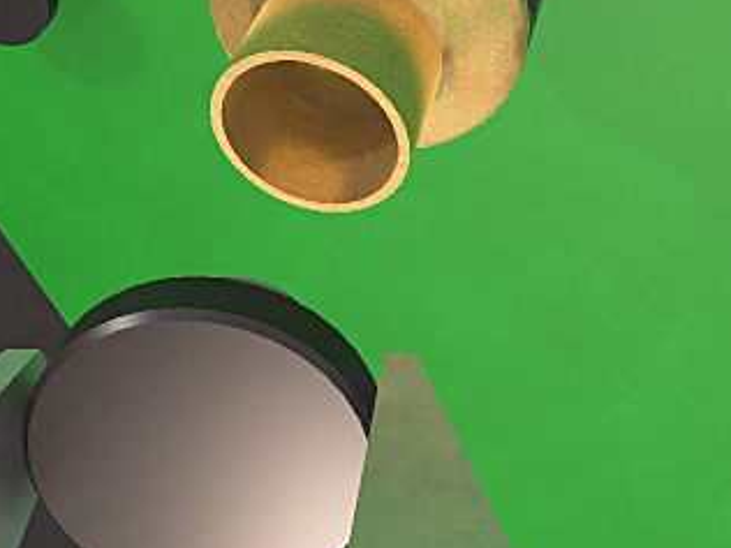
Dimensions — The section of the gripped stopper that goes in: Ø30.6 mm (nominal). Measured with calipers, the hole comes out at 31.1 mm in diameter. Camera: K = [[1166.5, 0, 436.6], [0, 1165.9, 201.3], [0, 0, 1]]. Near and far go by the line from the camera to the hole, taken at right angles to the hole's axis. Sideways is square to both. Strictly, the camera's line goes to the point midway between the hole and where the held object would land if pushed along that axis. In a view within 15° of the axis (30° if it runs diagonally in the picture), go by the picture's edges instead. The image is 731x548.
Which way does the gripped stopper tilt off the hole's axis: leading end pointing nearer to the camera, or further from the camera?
further

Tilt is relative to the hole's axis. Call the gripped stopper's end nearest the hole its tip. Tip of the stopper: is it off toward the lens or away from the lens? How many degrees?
Away from the lens, 20.5°

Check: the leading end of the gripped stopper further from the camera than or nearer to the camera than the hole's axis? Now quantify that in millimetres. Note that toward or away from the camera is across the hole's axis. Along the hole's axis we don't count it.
nearer, 4.1 mm

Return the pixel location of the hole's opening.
(309, 135)

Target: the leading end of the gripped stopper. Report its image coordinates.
(238, 353)

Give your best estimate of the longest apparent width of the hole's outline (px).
186 px

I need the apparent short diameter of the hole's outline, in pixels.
131 px

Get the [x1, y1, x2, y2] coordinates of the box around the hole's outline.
[221, 60, 397, 203]

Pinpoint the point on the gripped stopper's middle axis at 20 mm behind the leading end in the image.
(208, 445)

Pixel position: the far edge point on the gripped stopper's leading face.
(209, 419)

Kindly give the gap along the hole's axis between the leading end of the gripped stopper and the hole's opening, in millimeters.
48.5 mm

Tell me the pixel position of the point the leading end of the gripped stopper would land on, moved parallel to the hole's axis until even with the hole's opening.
(339, 130)

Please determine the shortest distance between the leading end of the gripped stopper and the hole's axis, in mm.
5.9 mm
